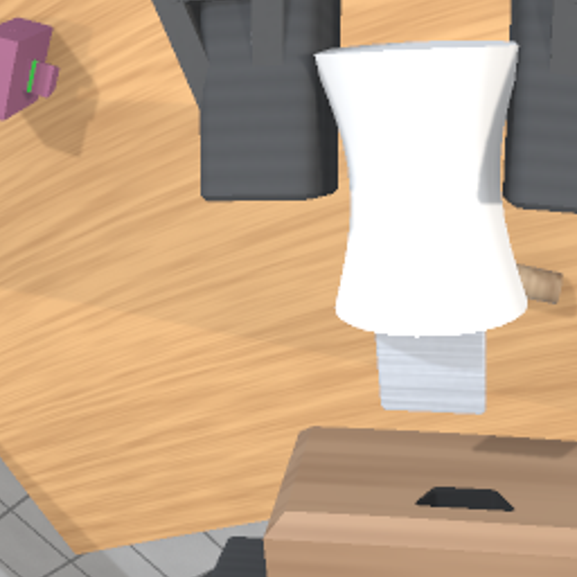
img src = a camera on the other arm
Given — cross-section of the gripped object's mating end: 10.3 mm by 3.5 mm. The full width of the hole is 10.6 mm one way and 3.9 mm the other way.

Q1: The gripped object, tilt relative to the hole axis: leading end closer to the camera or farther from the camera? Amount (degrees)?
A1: 0.9° closer
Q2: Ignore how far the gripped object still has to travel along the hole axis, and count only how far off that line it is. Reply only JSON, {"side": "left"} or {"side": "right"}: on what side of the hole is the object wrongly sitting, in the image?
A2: {"side": "left"}
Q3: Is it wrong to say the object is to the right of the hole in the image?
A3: Yes
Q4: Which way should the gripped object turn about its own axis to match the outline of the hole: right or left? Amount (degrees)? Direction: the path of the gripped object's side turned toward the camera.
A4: 6.8° right
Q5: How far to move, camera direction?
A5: 1.1 mm away from the camera.
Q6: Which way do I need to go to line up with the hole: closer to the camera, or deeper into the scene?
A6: Deeper into the scene.
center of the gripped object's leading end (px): (435, 404)
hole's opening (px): (465, 498)
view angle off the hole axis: 55.0°
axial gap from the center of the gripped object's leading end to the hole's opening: 11.9 mm
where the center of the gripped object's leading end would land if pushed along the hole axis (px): (431, 501)
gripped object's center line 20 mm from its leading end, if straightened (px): (442, 206)
